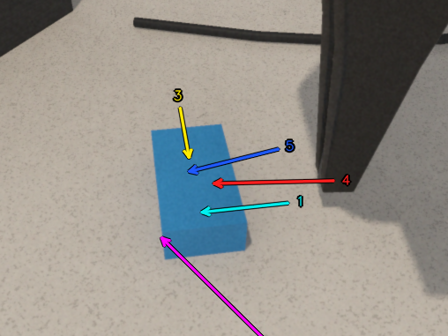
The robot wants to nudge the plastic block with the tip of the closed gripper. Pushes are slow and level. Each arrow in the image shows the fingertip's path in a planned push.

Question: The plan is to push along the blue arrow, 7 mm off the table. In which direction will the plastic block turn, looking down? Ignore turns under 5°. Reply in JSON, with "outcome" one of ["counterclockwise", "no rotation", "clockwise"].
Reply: {"outcome": "counterclockwise"}
